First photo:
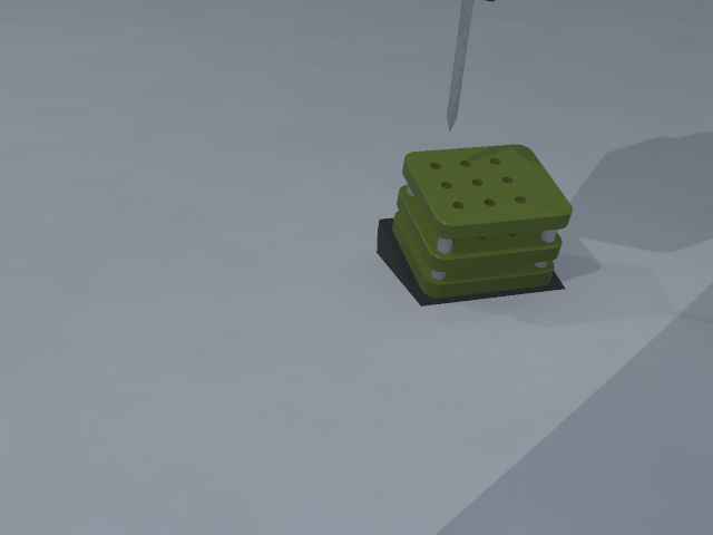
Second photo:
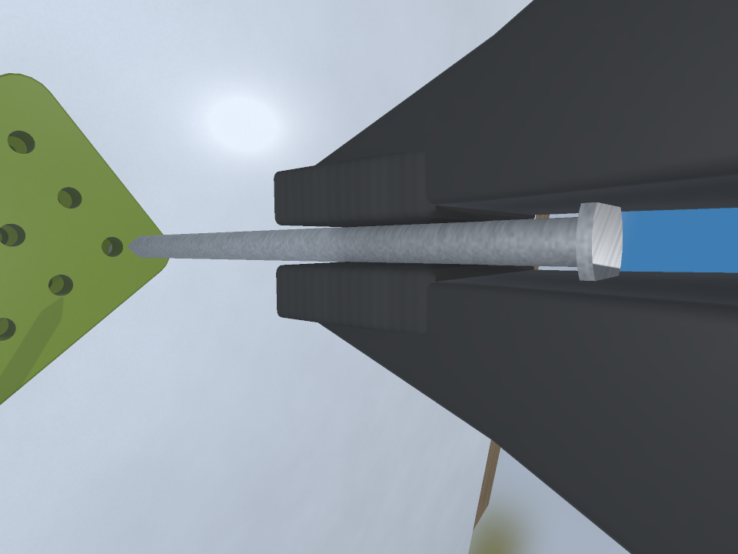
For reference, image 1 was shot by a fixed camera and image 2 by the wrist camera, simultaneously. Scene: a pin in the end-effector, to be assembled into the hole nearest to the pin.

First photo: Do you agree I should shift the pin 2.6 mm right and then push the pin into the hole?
Not yet. That move goes the wrong way. Swing the pin's tail end 3.1° right, pivoting on its tip. Shift the pin 2.6 mm left. Then guide it straight in.
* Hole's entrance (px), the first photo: (435, 166)
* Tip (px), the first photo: (449, 130)
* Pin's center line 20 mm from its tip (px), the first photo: (456, 79)
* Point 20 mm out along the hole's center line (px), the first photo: (444, 119)
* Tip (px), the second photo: (129, 246)
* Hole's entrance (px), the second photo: (112, 246)
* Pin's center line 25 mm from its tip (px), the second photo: (205, 246)
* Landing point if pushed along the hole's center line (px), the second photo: (98, 247)
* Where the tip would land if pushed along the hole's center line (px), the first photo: (442, 168)
